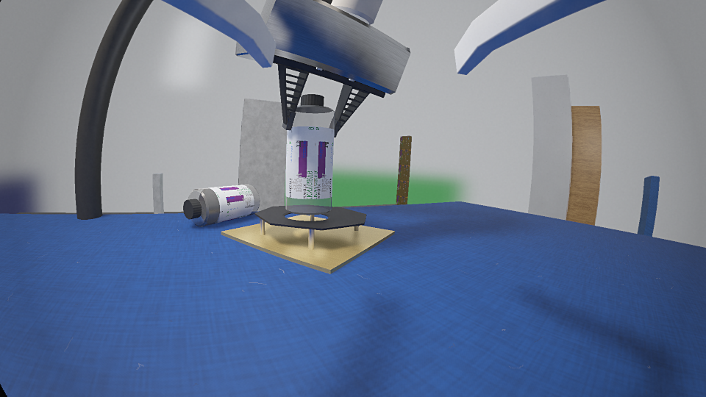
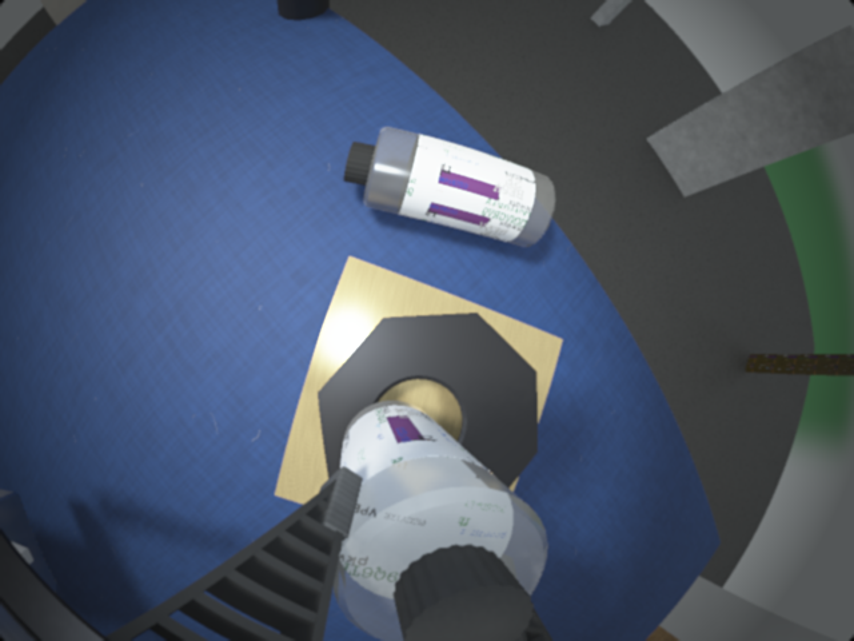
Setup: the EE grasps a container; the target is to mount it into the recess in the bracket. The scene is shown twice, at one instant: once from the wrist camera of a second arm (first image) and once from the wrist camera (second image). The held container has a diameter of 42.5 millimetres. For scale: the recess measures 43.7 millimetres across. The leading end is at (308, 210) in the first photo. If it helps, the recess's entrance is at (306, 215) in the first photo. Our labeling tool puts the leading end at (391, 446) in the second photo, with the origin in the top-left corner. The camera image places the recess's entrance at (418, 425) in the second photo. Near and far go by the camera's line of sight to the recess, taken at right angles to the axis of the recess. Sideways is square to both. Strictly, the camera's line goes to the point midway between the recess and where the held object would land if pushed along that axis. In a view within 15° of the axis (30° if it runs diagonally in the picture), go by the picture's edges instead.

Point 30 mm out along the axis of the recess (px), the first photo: (307, 185)
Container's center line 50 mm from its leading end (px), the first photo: (309, 155)
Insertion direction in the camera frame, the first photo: [-0.06, 0.99, 0.10]
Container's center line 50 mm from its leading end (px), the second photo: (411, 496)
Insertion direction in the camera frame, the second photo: [-0.24, 0.05, 0.97]
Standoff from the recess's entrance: 7.9 mm
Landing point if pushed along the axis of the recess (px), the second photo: (389, 441)
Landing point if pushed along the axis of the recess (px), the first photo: (308, 218)

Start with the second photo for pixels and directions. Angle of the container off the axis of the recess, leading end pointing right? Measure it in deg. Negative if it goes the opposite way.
1

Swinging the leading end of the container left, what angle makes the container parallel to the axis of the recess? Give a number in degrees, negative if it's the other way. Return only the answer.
1

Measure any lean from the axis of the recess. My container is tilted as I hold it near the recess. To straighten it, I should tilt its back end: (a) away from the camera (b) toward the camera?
a

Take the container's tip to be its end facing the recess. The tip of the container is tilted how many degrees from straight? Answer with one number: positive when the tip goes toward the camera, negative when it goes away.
-2°

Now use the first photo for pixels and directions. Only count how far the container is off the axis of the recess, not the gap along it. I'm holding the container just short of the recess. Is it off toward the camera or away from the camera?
It's off toward the camera.

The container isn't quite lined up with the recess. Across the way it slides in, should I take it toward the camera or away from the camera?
away

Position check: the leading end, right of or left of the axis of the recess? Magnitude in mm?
Right, 1.9 mm

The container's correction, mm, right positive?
-1.9 mm
